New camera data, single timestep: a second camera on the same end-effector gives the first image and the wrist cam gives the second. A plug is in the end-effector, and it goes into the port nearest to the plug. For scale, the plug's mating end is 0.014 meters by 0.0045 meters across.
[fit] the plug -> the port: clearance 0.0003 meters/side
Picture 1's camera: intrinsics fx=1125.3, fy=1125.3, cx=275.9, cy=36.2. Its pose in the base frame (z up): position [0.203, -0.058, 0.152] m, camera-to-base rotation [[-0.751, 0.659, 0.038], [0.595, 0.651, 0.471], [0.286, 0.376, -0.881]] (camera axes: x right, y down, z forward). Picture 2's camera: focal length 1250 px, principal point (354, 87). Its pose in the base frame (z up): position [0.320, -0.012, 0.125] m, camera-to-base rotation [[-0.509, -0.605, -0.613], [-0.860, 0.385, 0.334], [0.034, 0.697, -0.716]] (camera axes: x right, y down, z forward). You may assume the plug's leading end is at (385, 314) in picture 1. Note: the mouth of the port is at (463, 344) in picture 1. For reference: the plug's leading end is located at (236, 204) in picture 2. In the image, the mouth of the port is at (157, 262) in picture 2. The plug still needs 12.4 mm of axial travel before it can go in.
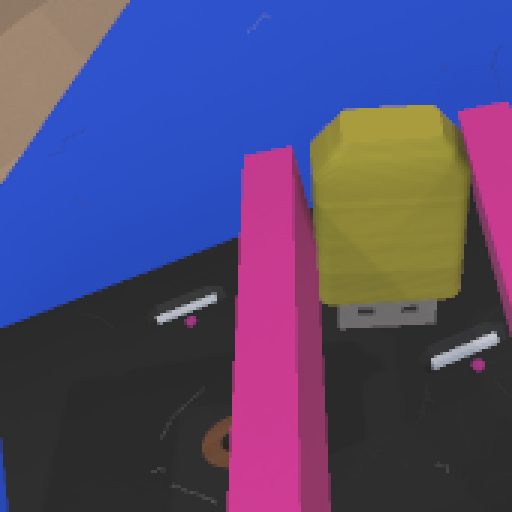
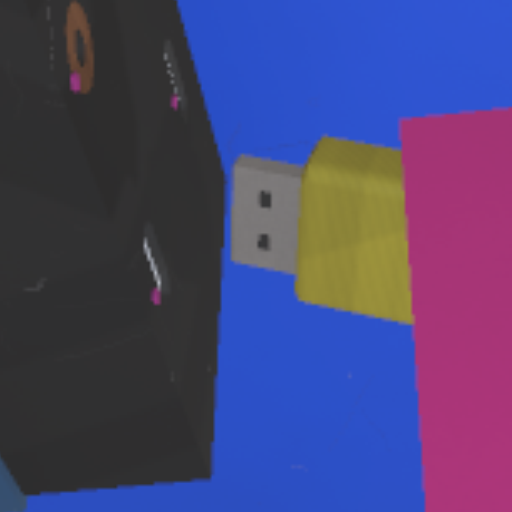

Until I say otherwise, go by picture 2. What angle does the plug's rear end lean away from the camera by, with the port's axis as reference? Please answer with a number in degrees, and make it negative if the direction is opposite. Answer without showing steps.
-6.1
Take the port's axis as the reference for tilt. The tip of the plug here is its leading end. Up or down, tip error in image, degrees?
Up 16.5°
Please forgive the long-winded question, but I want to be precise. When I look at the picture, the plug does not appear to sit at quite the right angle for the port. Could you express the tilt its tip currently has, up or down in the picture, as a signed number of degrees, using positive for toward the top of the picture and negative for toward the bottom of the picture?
+16.5°
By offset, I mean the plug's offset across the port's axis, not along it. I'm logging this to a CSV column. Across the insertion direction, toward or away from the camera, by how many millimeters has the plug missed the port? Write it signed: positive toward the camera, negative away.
9.1
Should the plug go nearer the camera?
No
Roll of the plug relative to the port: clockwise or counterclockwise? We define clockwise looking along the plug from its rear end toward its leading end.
Clockwise
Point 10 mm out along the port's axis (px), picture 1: (452, 295)
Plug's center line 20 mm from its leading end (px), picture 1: (387, 228)
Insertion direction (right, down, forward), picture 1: [0.24, 0.86, 0.45]
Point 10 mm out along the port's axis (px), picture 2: (233, 255)
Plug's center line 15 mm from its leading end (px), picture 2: (355, 227)
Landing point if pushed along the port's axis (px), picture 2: (137, 214)
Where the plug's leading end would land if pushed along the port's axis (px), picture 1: (401, 375)
